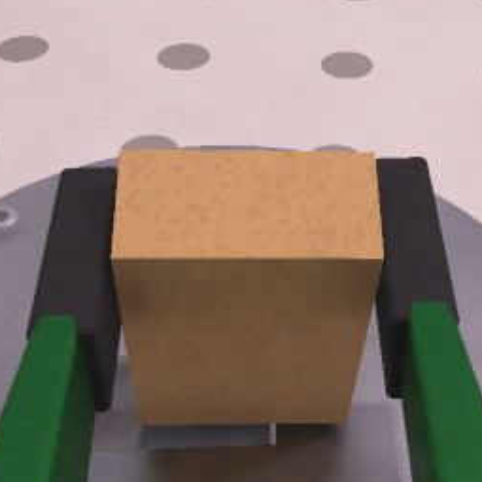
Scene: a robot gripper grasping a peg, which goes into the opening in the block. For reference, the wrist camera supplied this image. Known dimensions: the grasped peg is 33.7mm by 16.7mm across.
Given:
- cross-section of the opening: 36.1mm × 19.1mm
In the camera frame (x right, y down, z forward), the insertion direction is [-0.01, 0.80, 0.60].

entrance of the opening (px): (162, 399)
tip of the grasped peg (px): (243, 376)
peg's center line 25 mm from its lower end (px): (246, 304)
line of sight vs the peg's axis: 25.0 deg
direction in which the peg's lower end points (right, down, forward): [-0.08, 0.58, 0.81]
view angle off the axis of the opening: 41.9 deg
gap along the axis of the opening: 5.2 mm
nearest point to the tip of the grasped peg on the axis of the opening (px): (160, 378)
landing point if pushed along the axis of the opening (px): (245, 398)

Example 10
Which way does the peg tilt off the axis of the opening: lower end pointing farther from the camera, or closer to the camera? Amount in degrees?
17.7 deg farther

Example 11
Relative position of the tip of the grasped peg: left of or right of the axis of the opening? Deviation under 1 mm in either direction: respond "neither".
right

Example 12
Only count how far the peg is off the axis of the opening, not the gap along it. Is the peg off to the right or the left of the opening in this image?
The right

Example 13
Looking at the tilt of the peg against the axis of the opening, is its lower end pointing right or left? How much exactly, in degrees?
1.1 deg left

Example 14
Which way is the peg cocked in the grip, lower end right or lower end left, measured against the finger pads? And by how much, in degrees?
3.3 deg left
